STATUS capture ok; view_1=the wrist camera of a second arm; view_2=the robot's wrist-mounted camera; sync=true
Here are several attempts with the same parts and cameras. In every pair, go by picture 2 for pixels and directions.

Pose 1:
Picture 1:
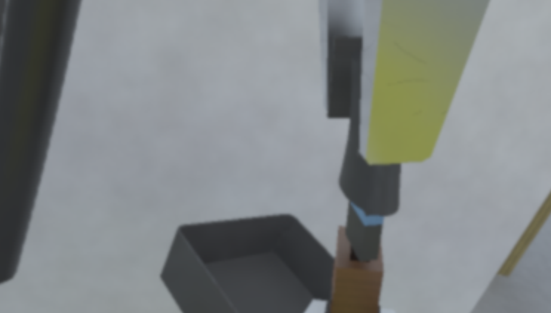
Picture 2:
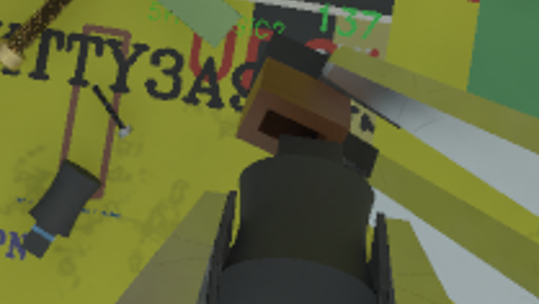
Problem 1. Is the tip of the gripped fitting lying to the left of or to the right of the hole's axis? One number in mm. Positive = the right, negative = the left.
+3.5
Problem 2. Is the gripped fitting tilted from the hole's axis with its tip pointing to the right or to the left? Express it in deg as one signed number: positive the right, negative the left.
0
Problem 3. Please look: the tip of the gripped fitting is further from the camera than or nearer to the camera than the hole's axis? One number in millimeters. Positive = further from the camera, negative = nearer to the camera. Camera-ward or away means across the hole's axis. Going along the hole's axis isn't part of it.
+1.3
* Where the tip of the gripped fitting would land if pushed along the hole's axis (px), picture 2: (310, 142)

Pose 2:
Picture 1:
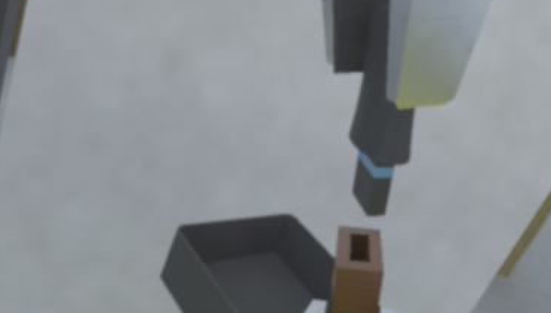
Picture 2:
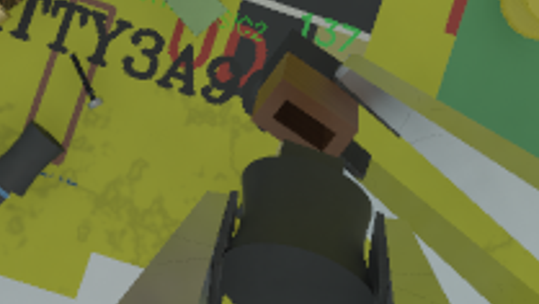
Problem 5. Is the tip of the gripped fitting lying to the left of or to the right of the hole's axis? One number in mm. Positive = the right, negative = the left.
+1.7
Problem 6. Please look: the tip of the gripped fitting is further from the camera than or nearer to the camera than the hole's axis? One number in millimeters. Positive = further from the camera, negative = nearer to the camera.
+0.6
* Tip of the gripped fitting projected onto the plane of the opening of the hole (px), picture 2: (313, 129)

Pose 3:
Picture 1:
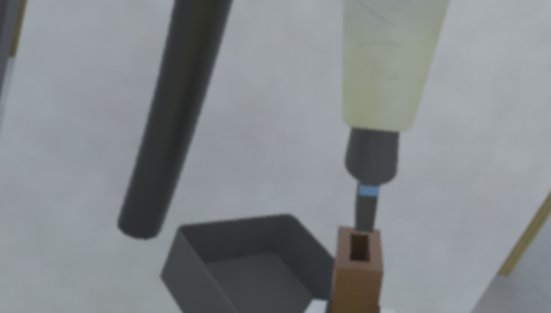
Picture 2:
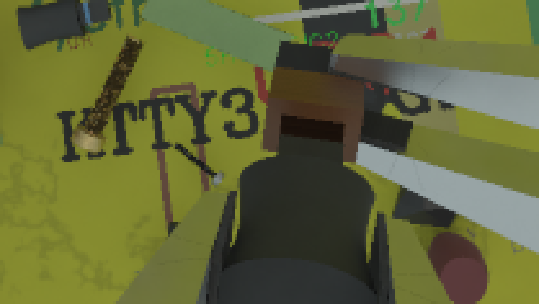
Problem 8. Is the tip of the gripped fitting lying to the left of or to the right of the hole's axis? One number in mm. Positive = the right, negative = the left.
0.0
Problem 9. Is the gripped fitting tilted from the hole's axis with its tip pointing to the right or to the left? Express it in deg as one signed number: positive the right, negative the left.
0
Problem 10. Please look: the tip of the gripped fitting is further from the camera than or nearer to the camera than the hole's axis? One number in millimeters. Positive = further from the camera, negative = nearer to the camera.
0.0
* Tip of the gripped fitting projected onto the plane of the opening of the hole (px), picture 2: (311, 130)

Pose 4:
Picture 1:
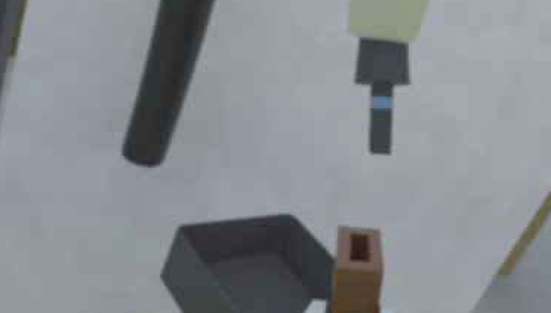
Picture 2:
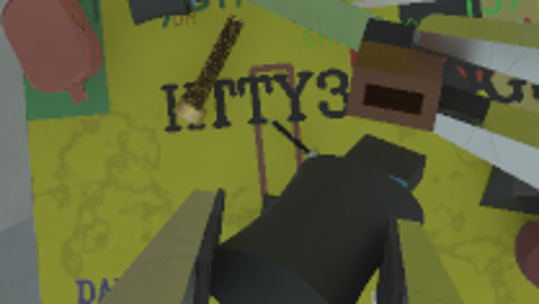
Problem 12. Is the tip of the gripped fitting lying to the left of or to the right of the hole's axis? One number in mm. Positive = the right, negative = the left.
+2.0
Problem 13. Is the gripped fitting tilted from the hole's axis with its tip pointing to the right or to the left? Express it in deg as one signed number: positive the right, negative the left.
+18
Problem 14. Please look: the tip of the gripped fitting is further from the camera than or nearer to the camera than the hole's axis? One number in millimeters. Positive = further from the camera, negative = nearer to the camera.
-1.3
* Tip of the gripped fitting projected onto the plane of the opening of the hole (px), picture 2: (404, 95)

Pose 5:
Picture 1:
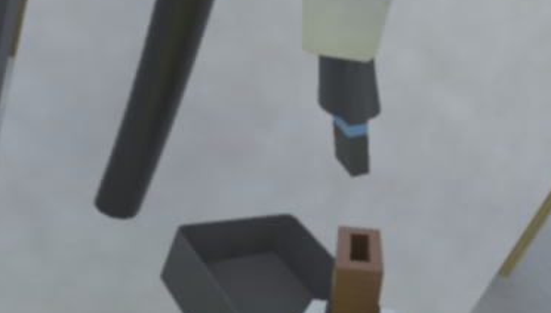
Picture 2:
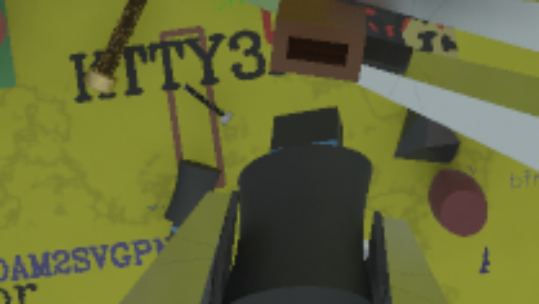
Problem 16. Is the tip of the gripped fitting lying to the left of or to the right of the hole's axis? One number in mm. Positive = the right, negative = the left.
-0.2
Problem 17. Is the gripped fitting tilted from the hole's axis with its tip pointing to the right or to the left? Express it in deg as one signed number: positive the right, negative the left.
-1
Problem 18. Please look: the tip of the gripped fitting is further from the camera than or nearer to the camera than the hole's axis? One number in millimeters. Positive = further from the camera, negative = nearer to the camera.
+4.1
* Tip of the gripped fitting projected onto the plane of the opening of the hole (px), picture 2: (314, 70)

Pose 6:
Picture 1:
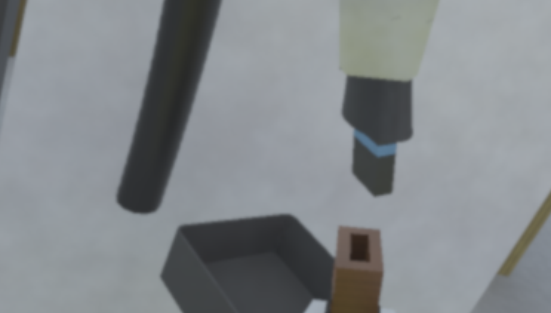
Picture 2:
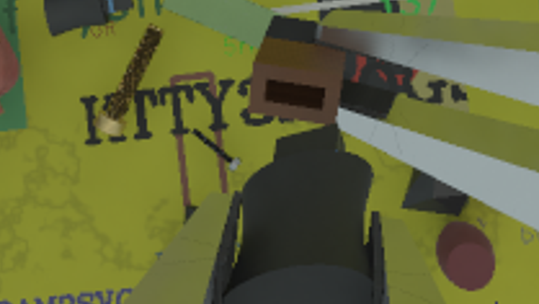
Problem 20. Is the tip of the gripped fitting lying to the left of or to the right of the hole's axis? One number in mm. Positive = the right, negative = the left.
+4.8
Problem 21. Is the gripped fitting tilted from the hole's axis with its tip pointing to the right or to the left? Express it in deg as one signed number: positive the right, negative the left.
-3
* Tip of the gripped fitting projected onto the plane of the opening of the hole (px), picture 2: (319, 97)
